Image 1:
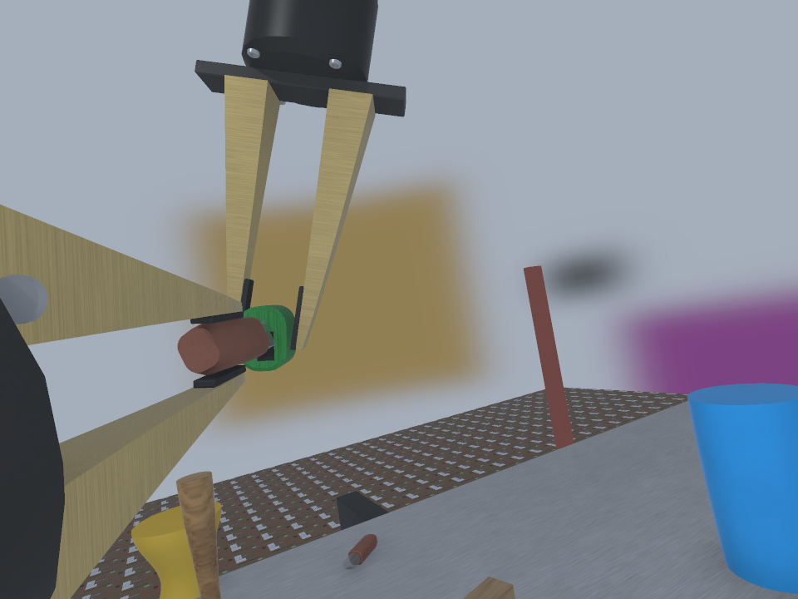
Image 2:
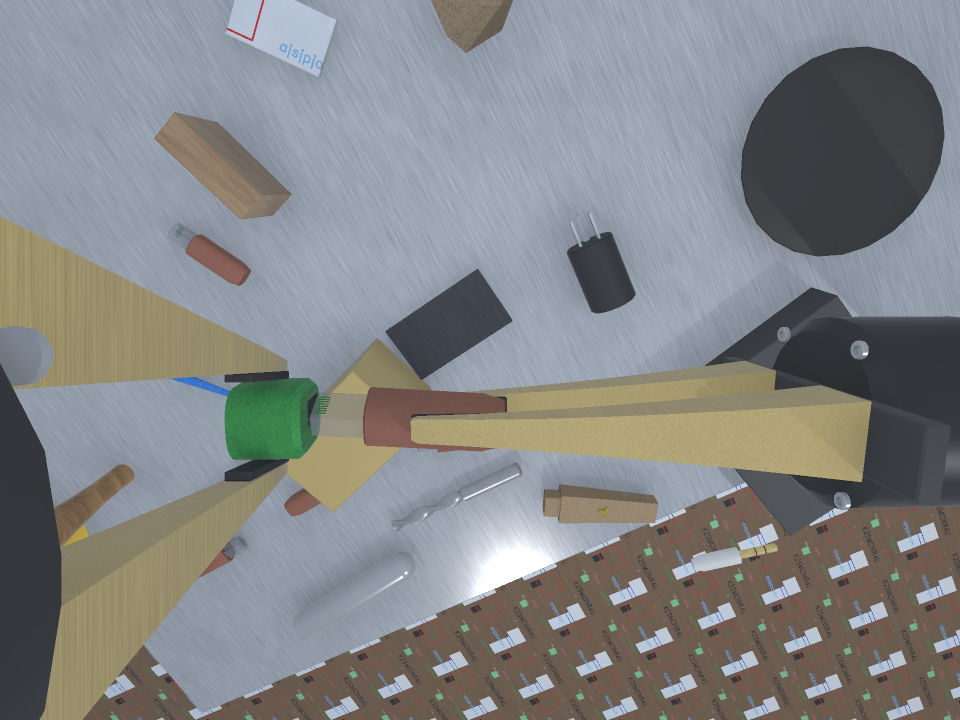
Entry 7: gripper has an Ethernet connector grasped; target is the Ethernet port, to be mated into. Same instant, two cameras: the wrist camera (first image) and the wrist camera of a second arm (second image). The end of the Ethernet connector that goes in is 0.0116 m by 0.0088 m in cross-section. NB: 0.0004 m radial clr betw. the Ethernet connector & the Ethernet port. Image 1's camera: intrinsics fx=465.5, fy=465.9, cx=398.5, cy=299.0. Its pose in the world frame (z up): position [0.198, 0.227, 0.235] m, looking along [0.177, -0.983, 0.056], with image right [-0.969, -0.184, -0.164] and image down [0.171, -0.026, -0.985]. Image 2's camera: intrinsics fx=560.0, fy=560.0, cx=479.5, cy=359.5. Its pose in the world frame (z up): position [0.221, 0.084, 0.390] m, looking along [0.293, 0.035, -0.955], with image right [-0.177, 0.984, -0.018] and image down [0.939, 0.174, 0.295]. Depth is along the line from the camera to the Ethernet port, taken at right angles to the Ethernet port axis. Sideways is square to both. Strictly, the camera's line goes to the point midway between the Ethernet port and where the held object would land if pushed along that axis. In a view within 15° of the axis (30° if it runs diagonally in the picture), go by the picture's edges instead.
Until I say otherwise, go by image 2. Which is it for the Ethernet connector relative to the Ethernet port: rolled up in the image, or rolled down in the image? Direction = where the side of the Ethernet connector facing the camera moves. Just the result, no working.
Down

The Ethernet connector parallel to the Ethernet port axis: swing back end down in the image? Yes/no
No

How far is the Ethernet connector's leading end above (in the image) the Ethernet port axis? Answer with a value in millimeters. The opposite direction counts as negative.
-1

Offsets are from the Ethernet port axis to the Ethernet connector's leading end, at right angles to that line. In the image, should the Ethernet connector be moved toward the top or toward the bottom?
Top

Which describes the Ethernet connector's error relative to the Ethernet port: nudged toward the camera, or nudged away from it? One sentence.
It's nudged toward the camera.
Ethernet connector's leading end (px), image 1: [263, 335]
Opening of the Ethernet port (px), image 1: [265, 346]
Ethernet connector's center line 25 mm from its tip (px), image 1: [238, 341]
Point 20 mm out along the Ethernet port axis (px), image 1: [250, 352]
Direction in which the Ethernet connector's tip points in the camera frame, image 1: [0.07, 0.00, 1.00]
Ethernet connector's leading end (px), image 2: [315, 413]
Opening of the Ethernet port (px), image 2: [313, 408]
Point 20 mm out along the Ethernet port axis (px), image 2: [381, 407]
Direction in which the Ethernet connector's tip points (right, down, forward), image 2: [-1.00, -0.06, -0.05]
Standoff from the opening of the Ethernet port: 2 mm
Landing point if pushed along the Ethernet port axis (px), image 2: [309, 413]
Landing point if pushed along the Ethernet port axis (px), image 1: [264, 335]

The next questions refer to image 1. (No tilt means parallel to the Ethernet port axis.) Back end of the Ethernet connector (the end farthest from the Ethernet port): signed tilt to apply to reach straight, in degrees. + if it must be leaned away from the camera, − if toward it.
-3°

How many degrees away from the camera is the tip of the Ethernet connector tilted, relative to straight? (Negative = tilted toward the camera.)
-3°
